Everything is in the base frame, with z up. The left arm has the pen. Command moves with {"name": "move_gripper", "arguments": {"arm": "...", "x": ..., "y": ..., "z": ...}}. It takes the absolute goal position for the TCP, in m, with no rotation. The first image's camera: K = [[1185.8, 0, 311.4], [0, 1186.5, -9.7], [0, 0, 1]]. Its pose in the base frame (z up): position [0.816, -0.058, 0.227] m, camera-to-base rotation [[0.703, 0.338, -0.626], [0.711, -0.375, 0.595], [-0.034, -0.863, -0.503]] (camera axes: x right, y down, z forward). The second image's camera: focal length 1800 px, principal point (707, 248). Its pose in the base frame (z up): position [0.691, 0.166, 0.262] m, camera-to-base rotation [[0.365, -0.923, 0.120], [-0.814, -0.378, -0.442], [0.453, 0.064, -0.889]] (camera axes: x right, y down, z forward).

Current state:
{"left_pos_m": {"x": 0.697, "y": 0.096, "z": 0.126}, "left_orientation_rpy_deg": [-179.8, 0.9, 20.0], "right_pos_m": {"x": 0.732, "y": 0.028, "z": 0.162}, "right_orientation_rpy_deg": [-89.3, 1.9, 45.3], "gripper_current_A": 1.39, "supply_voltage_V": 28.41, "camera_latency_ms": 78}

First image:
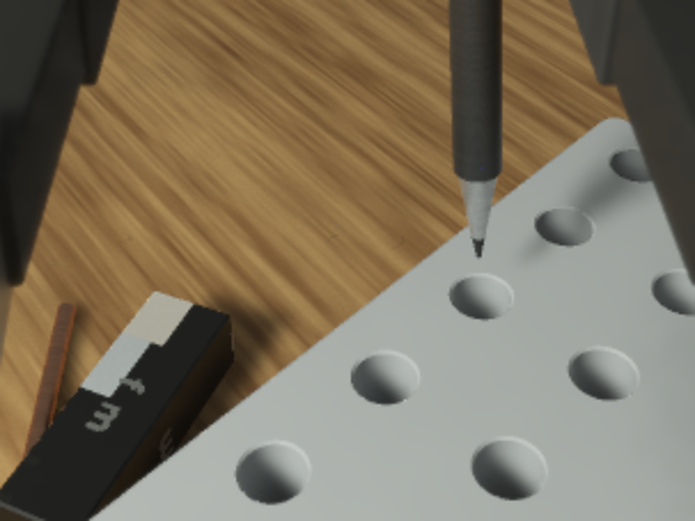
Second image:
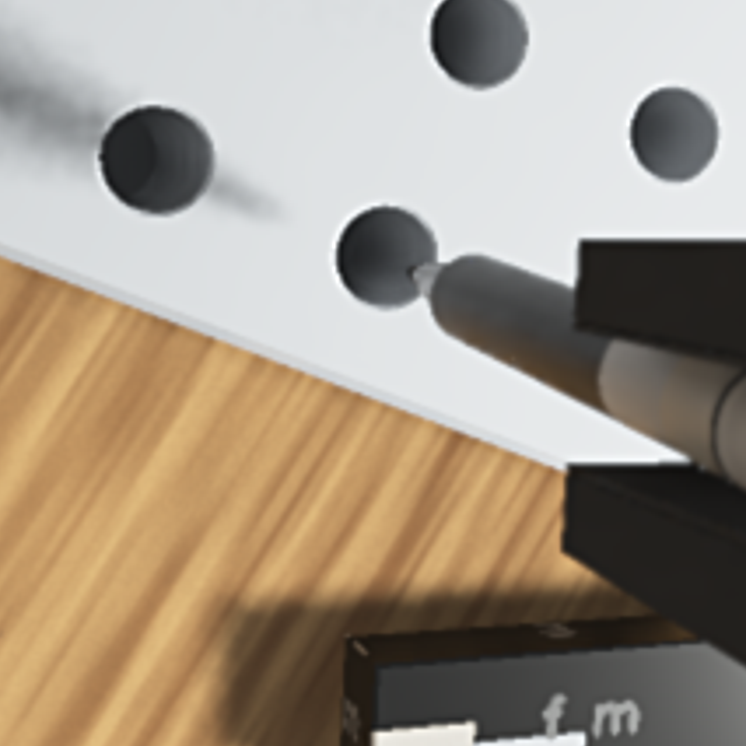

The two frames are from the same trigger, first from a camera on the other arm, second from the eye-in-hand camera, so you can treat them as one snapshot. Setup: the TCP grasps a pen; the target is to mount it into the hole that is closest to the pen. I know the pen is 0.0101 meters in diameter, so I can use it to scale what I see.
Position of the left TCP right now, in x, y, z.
{"x": 0.697, "y": 0.096, "z": 0.126}
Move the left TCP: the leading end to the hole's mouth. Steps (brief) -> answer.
Now at {"x": 0.697, "y": 0.096, "z": 0.126}
Move by {"x": 0.001, "y": 0.000, "z": -0.011}
x: 0.697 + 0.001 = 0.698
y: 0.096 + 0.000 = 0.096
z: 0.126 - 0.011 = 0.115
=> {"name": "move_gripper", "arguments": {"arm": "left", "x": 0.698, "y": 0.096, "z": 0.115}}
